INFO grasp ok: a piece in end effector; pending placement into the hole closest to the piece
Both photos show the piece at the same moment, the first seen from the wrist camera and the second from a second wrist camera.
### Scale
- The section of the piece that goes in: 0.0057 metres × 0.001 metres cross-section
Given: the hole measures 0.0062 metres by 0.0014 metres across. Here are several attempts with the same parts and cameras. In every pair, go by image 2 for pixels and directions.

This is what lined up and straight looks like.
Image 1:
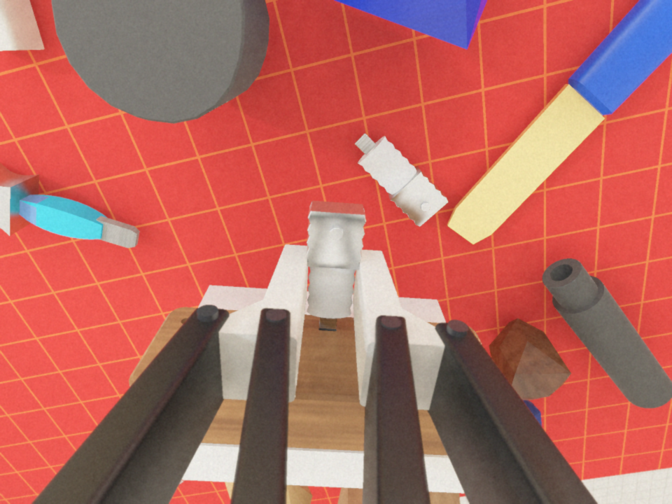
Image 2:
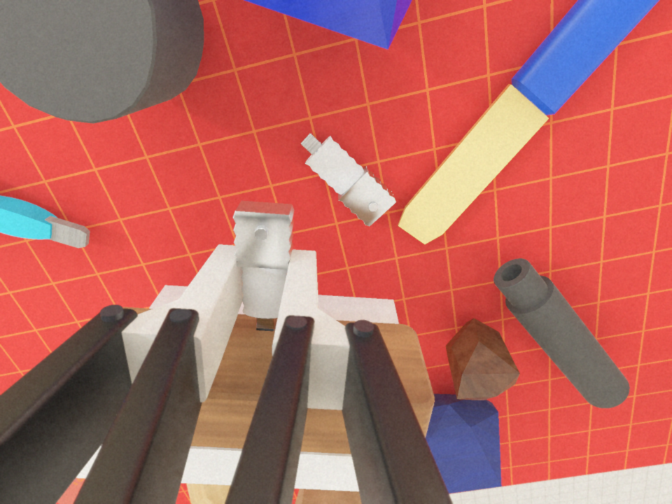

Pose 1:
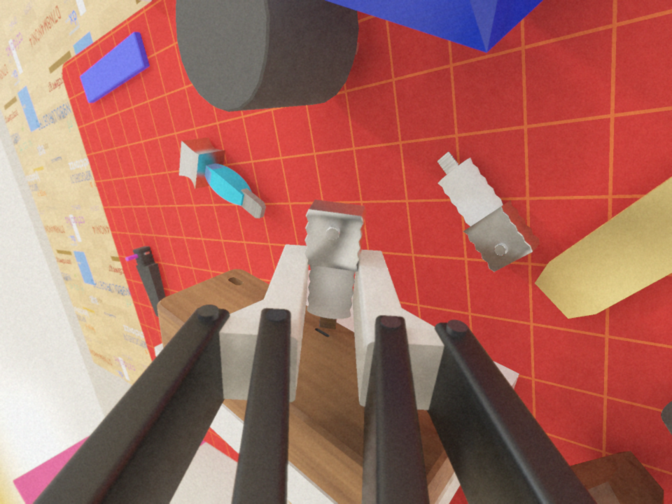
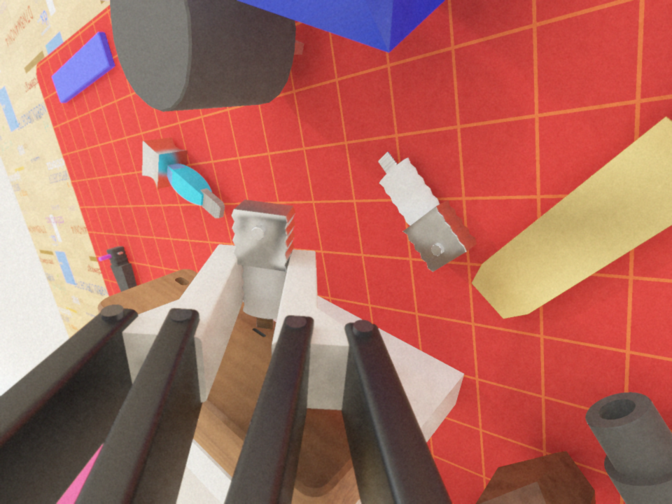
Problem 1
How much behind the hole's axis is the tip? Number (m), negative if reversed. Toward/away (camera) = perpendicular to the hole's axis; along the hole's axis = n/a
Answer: 0.001
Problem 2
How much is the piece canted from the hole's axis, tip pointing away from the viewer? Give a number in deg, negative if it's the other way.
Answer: 0
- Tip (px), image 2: (264, 327)

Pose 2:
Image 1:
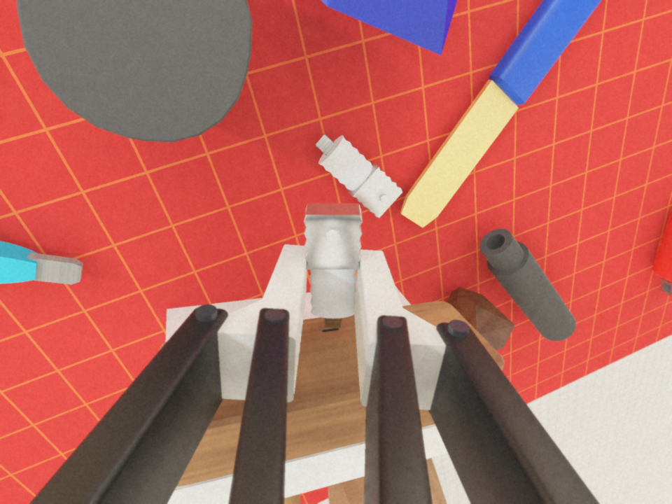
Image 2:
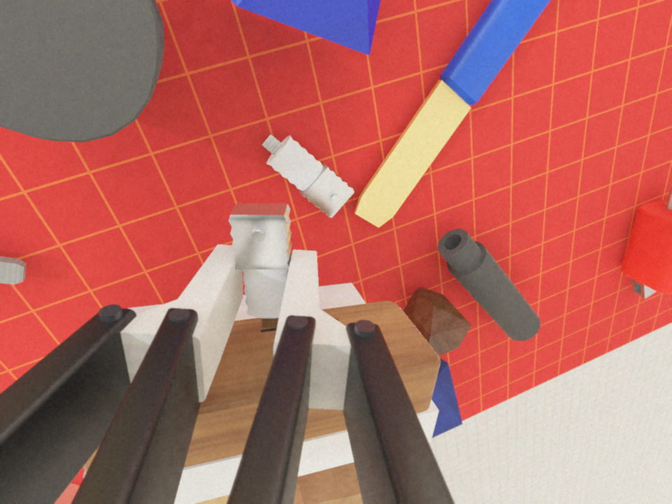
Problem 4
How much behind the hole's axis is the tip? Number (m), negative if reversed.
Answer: -0.002
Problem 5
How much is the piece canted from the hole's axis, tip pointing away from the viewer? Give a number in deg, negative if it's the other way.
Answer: 1
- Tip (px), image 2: (270, 327)
